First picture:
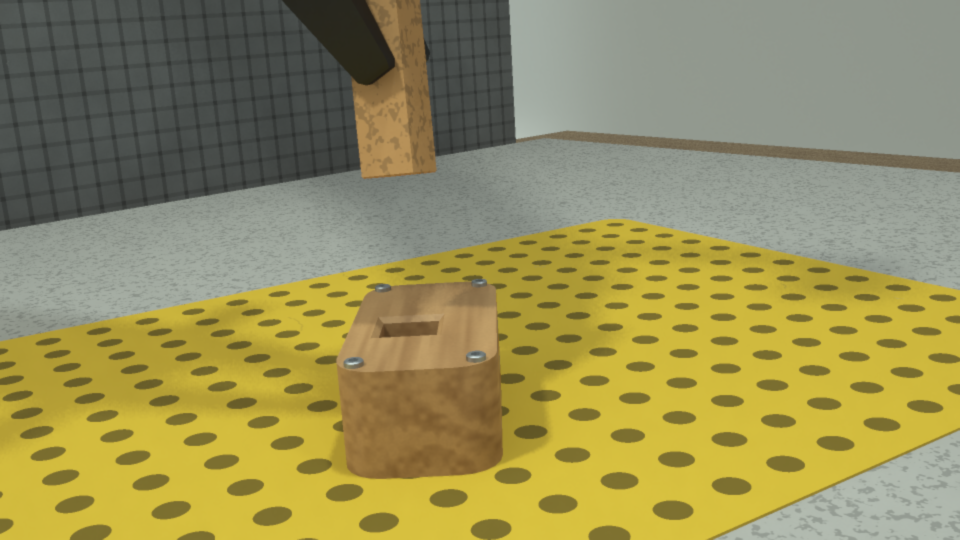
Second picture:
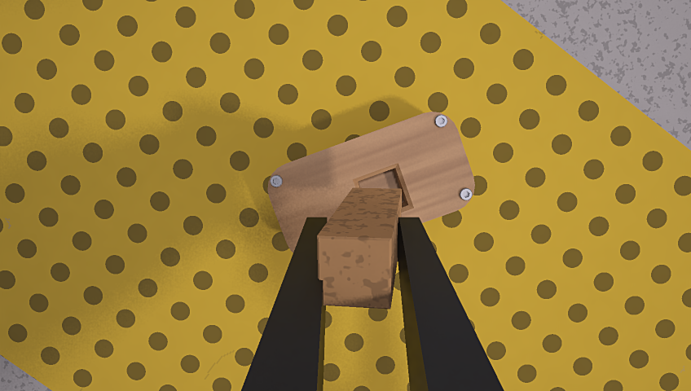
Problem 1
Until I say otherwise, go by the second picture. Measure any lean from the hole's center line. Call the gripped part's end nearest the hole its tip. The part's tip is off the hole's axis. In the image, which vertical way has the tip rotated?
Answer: Up

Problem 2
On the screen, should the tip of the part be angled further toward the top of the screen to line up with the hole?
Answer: No

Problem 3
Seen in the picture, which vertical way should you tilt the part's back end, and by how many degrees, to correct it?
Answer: Up, 5.2°

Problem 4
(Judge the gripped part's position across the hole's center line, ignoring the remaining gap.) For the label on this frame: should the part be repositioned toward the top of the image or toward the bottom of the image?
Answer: Top

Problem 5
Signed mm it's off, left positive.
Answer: 4.9 mm

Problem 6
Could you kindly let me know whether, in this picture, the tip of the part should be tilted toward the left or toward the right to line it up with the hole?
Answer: The tip should be tilted toward the left.

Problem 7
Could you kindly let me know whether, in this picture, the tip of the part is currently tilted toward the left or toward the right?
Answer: The tip is tilted toward the right.

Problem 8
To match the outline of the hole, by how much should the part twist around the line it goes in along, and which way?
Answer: Anticlockwise, 20.0°.

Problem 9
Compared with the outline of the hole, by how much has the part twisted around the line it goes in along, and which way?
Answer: Clockwise, 20.0°.
